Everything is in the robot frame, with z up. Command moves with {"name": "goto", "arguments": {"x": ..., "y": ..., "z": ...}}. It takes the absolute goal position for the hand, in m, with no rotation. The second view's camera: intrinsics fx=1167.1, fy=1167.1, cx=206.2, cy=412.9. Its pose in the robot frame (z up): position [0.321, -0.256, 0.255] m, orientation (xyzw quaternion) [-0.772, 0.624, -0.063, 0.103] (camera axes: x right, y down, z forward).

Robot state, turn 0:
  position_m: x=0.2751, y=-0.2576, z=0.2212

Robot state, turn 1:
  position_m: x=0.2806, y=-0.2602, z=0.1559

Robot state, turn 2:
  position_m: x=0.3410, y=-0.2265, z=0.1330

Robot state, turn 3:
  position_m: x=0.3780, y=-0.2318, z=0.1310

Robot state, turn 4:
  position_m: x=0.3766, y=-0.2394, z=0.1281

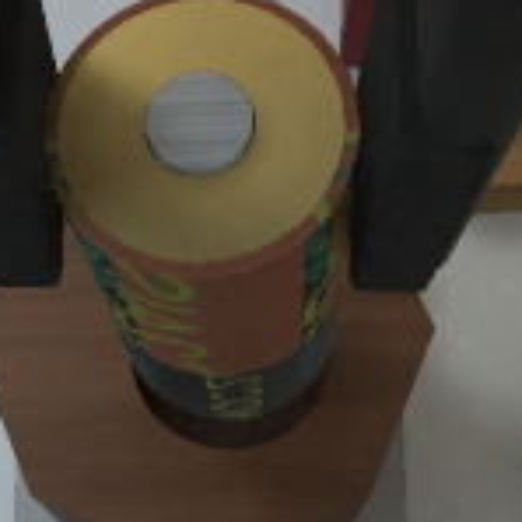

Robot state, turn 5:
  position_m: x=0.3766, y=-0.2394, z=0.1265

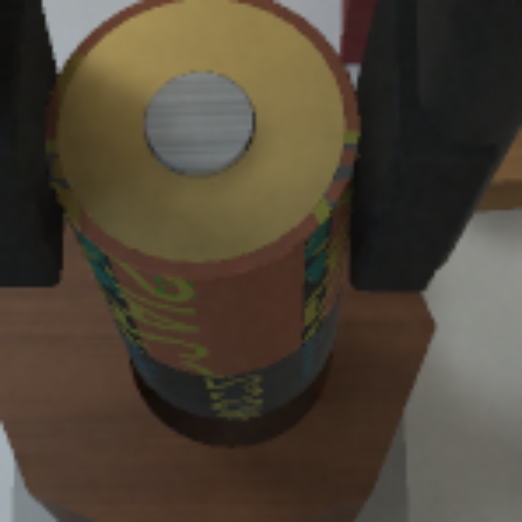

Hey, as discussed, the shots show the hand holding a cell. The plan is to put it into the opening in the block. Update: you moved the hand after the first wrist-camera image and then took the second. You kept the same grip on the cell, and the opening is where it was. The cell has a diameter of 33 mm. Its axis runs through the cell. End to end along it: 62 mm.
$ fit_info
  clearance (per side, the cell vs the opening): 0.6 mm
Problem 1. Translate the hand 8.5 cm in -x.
{"name": "goto", "arguments": {"x": 0.2916, "y": -0.2394, "z": 0.1265}}
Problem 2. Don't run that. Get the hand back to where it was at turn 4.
{"name": "goto", "arguments": {"x": 0.3766, "y": -0.2394, "z": 0.1281}}
